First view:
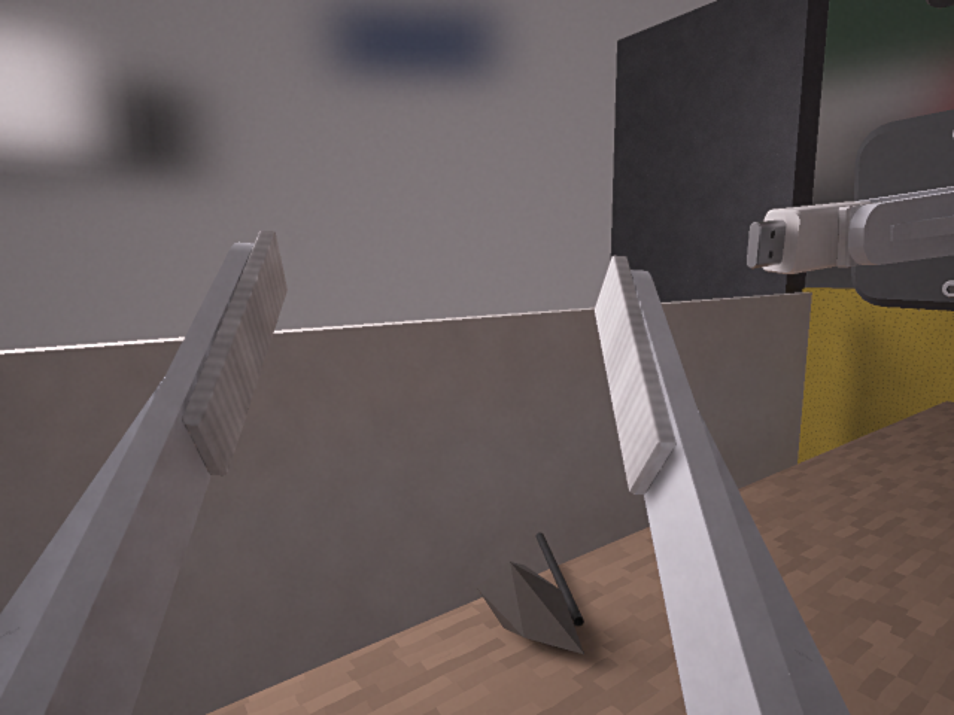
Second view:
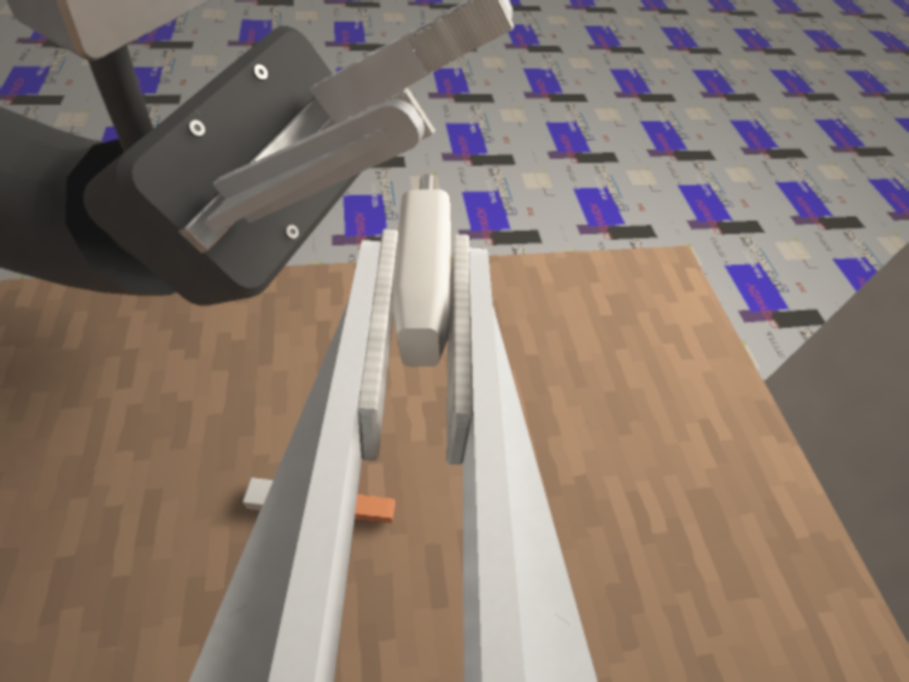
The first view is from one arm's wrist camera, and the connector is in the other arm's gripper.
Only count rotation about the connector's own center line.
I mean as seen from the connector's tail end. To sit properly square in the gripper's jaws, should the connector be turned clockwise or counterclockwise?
clockwise
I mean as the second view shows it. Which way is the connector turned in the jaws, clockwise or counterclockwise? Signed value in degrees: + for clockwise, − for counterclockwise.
-6
